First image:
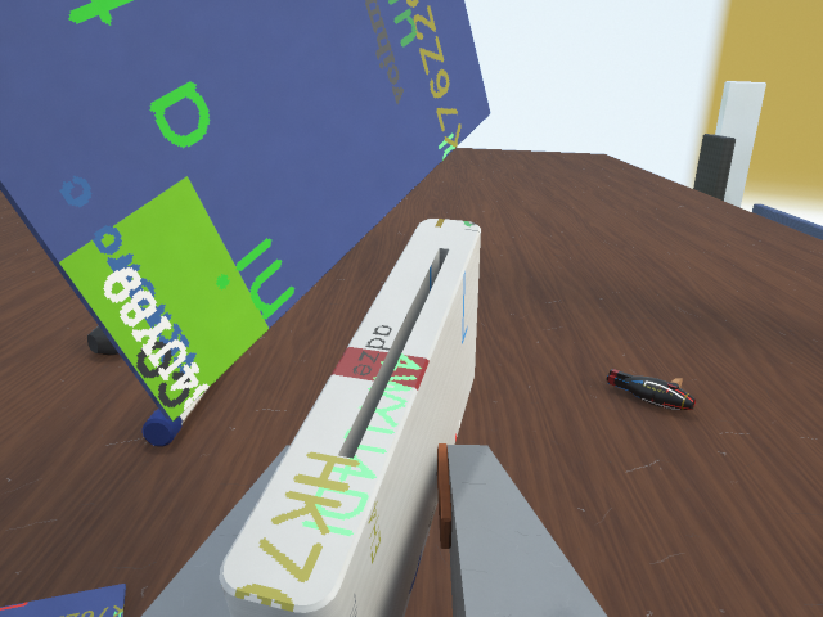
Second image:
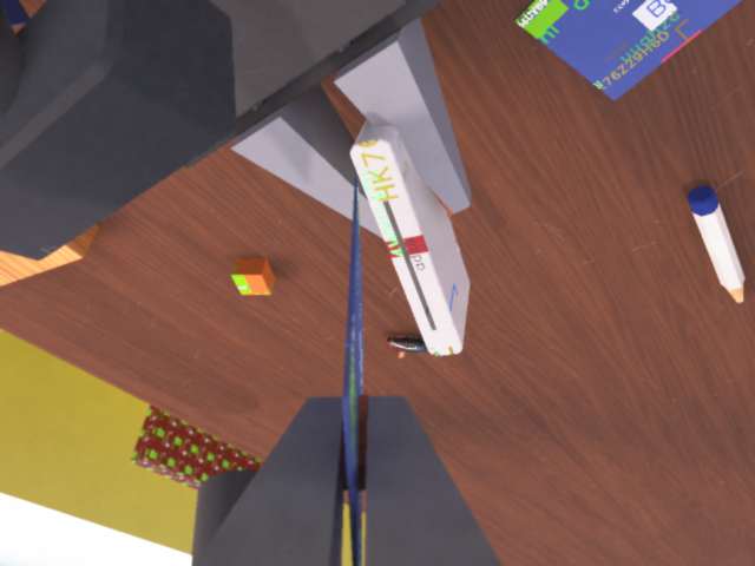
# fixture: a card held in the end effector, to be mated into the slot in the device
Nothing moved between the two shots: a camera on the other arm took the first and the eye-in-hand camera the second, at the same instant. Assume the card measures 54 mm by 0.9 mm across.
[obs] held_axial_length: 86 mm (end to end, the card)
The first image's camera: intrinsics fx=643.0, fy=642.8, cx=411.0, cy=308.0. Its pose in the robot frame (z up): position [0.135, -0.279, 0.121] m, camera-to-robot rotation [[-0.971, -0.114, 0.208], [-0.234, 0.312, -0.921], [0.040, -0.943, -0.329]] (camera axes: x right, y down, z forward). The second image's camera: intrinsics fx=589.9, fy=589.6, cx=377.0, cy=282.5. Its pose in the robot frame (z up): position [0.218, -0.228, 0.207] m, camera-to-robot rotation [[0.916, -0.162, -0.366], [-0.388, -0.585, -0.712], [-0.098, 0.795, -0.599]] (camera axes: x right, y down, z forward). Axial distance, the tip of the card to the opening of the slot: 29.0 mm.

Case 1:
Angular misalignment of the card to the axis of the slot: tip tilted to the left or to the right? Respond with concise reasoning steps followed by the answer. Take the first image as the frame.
Tip at (368, 230)
20 mm back along its center line: (291, 27)
If it were straight, that would be at (355, 15)
The difference has a component of 64.6 px to the left
At about 11.96 px/mm, that's 64.6 / 11.96 = 5.4 mm
Its rear end leans asin(5.4 / 20) = 16° that way, so its tip points to the right
Answer: Right

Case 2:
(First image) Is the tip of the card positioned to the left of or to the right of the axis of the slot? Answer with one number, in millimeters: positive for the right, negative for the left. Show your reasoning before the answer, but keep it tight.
Tip at (368, 230), slot at (405, 329)
Gap along the axis ≈ 29.0 mm
Pushed straight in, it lands at (381, 438)
Its miss has a component of 28.3 px to the left
Scale that way ≈ 7.09 px/mm
Offset = 28.3 / 7.09 = 4.0 mm
Answer: -4.0

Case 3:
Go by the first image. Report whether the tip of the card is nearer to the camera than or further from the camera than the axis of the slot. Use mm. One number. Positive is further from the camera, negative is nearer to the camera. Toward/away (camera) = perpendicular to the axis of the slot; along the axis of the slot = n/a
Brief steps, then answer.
The first image: tip at (368, 230), slot at (405, 329)
The second image: tip at (359, 270), slot at (411, 270)
Let g be the gap along the axis, d the offset away from the first image's camera, and s the offset to the right in the first image
s ≈ -4.0 mm
In the first image it looks 10.2 mm out along the axis: 0.82 g + 0.58 d + 0.01 s = 10.2
In the second image it looks -14.1 mm across the axis (right is positive): 0.72 d - 0.69 s = -14.1
Solving: g = 29.1 mm, d = -23.4 mm
Answer: -23.4

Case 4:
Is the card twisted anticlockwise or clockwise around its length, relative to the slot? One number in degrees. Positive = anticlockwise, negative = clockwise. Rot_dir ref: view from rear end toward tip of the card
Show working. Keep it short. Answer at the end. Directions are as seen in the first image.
Across its tip, its midline runs from (184, 408) to (482, 119)
Matched to the slot, that would run from (263, 419) to (426, 127)
So it's rolled about 18° clockwise
Answer: -18

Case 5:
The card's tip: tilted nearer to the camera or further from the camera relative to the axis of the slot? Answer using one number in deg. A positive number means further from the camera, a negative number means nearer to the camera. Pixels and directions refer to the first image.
1

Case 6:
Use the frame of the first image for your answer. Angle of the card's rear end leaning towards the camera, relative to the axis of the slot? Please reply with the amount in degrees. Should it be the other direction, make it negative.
1

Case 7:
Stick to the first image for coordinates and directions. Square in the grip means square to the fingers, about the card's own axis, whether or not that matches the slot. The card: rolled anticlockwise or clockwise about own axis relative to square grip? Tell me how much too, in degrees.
0°
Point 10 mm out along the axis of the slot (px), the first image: (404, 274)
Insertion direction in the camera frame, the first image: [0.02, 0.83, 0.55]
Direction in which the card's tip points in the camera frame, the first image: [0.29, 0.78, 0.55]
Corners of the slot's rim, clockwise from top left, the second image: (382, 202), (388, 201), (436, 329), (431, 330)
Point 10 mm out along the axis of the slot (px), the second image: (407, 289)
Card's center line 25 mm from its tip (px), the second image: (358, 318)
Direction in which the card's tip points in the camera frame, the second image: [-0.02, -0.49, 0.87]
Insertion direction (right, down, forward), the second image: [0.19, -0.62, 0.76]
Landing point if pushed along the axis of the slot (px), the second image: (379, 214)

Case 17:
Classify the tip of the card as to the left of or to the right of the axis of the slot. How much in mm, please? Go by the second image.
15.2 mm left

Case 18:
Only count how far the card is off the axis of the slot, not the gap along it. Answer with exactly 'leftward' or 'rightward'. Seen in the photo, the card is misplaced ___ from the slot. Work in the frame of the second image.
leftward

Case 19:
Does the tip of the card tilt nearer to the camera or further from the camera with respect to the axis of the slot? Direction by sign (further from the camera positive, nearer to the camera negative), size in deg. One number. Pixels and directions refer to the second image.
13

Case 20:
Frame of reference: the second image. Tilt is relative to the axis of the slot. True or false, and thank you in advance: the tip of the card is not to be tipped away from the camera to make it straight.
True
